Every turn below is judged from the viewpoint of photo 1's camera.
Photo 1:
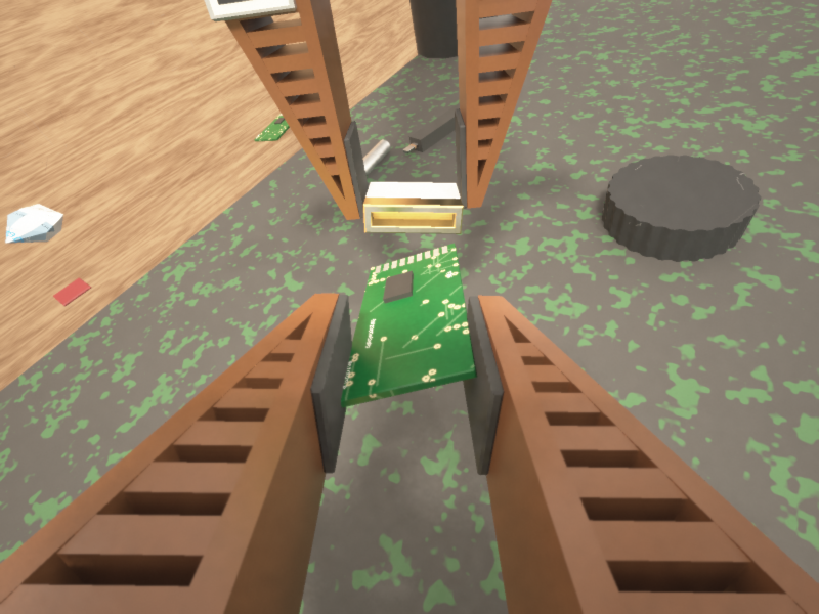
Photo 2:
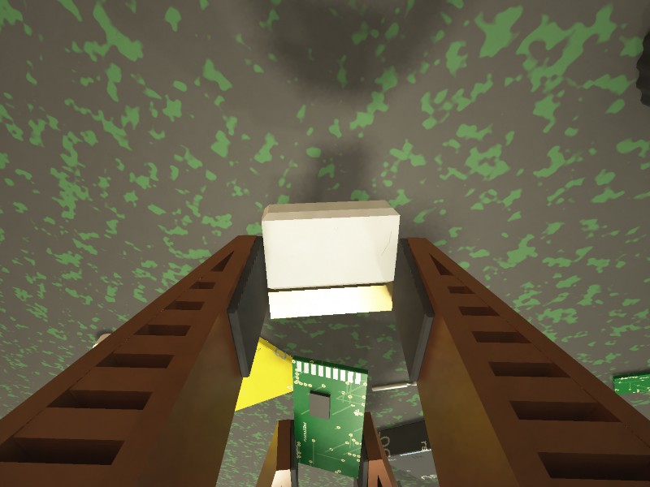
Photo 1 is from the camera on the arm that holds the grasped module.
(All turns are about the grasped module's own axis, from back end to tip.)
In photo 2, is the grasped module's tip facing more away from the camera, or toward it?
toward

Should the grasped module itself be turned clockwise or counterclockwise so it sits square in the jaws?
clockwise

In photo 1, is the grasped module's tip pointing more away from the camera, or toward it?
away
